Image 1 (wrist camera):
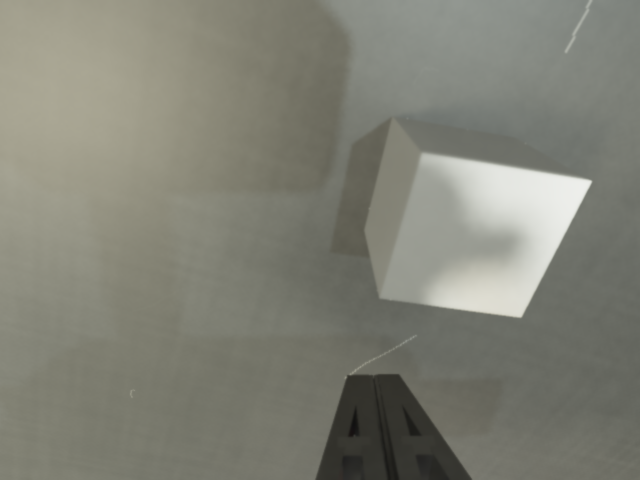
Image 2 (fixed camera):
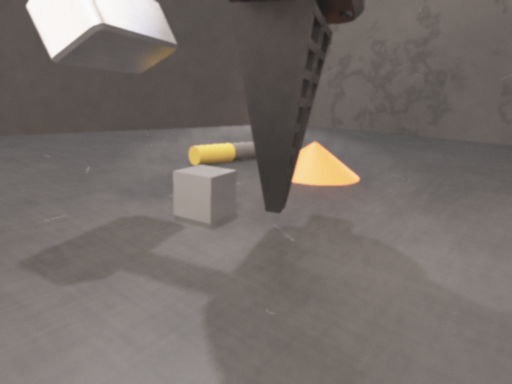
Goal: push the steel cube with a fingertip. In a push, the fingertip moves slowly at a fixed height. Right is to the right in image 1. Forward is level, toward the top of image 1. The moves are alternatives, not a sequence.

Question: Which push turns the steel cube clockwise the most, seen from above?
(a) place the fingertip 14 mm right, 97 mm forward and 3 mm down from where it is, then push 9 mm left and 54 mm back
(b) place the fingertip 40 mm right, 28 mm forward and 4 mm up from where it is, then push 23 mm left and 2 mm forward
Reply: (b)

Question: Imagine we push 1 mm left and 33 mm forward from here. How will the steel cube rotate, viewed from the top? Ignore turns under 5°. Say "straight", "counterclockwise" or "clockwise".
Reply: clockwise

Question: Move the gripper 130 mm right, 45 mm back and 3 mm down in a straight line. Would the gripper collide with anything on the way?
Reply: No.

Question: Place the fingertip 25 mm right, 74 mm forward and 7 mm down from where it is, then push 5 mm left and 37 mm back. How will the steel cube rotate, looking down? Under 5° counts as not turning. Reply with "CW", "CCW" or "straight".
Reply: CW

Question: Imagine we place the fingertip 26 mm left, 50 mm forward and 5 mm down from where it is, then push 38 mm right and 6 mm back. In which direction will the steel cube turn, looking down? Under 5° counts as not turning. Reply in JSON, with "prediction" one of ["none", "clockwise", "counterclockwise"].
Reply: {"prediction": "clockwise"}
